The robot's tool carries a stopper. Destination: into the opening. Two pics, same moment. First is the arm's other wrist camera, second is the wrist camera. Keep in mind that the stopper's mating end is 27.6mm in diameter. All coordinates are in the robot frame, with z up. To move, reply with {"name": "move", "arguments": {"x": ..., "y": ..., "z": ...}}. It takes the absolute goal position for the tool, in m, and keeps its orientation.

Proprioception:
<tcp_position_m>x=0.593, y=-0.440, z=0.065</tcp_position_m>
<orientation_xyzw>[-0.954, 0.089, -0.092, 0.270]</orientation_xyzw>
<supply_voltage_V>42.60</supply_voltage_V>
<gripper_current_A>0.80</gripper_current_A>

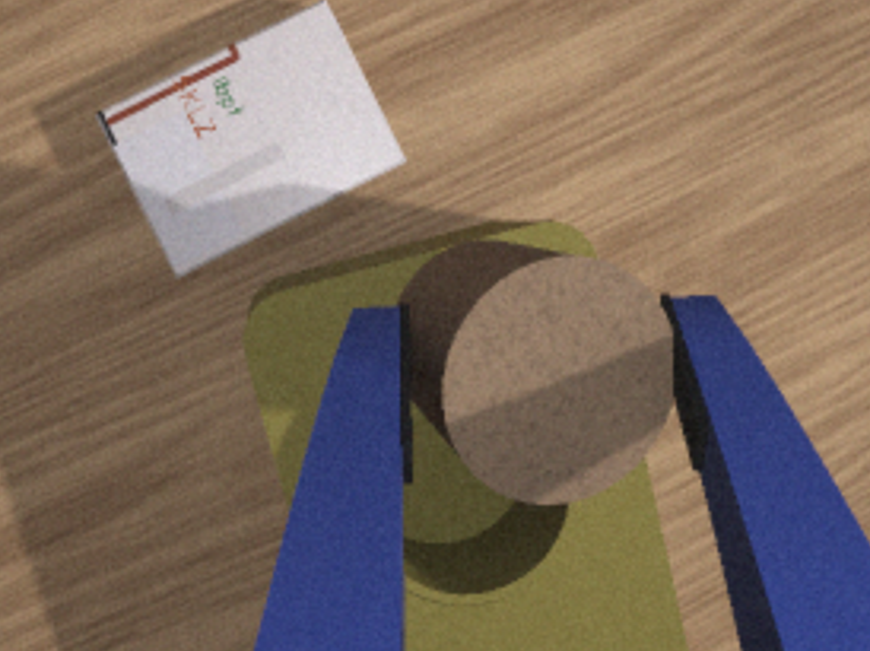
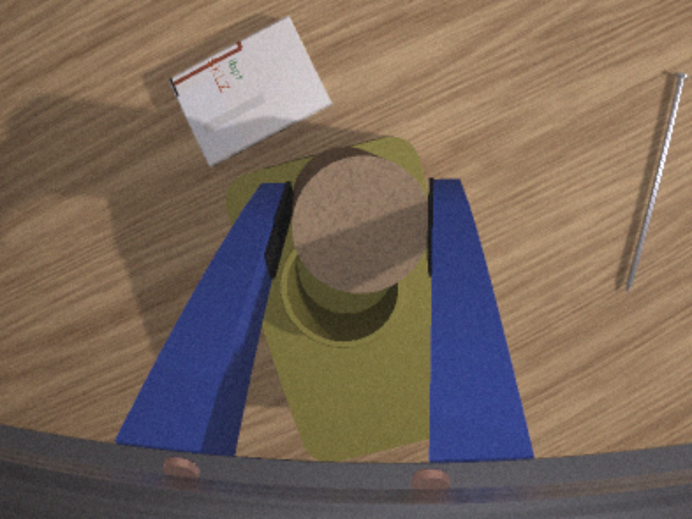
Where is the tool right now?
x=0.593, y=-0.440, z=0.065
